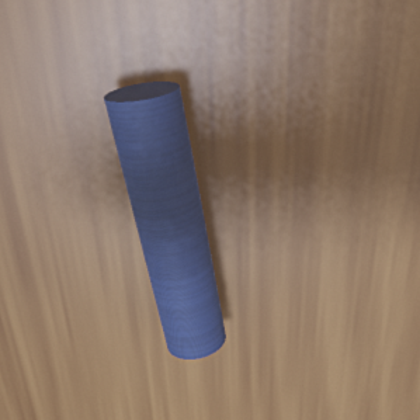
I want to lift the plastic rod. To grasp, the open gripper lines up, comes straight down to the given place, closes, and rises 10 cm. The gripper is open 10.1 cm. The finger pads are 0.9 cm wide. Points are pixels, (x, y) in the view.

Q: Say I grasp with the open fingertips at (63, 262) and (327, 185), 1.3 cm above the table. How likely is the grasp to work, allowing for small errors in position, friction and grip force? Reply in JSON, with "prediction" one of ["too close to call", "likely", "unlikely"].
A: {"prediction": "too close to call"}
